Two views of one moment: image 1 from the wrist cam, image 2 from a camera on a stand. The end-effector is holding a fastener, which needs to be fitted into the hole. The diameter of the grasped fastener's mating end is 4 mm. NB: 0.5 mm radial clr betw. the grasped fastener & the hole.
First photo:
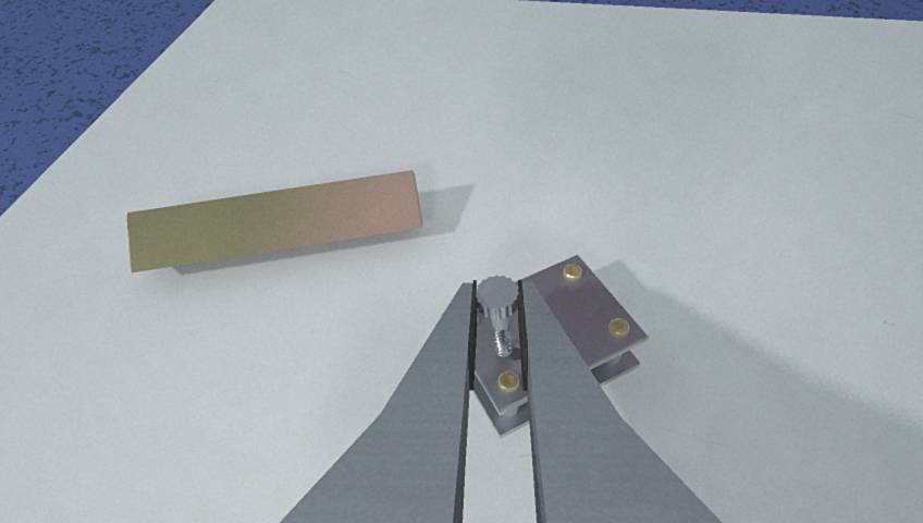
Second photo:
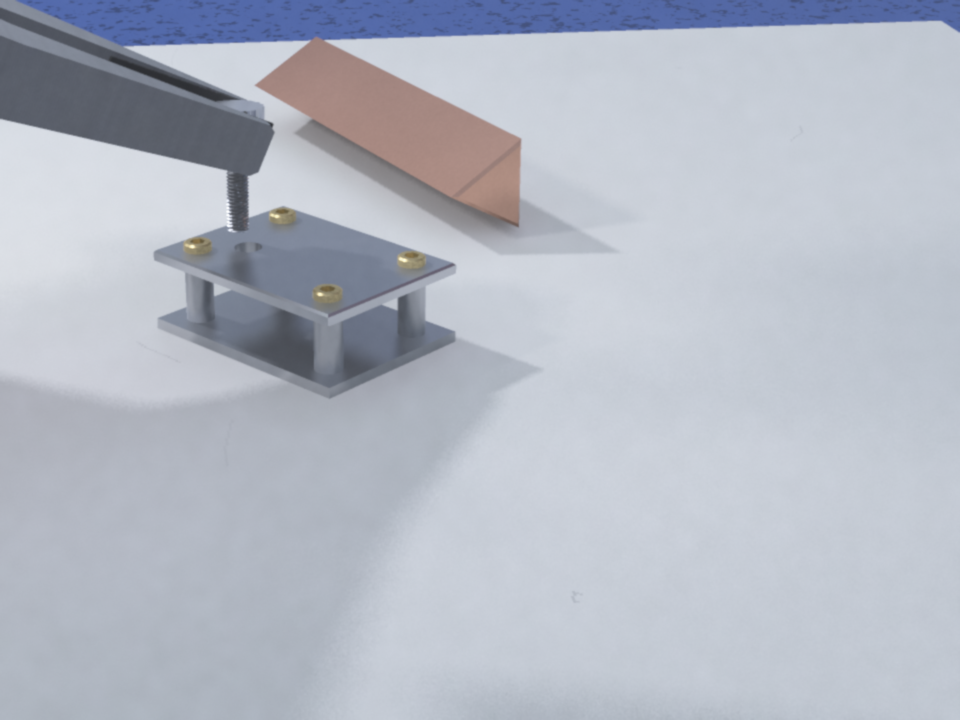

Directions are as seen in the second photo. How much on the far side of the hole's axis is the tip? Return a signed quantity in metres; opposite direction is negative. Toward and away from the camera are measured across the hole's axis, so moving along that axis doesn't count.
0.002
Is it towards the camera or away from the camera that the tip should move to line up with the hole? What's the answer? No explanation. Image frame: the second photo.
towards
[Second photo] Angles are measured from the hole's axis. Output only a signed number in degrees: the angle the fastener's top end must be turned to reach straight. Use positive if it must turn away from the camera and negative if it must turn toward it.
-4.6
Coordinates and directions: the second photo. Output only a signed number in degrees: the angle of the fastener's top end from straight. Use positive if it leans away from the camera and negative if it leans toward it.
4.6
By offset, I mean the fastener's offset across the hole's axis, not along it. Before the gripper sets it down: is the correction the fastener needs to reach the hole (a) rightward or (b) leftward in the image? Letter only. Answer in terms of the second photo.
a
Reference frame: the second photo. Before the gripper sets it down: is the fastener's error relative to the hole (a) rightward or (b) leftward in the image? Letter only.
b
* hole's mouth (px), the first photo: (514,351)
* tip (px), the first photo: (504,350)
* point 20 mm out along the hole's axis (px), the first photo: (516,304)
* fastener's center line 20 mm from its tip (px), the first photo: (497,298)
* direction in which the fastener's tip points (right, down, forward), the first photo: [0.12, 0.68, 0.73]
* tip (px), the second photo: (238,230)
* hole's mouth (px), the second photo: (248,247)
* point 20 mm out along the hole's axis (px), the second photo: (244,138)
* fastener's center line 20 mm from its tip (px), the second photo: (236,119)
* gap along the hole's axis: 0.002 m
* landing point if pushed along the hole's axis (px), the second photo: (238,242)
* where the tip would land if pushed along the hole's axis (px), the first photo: (504,355)
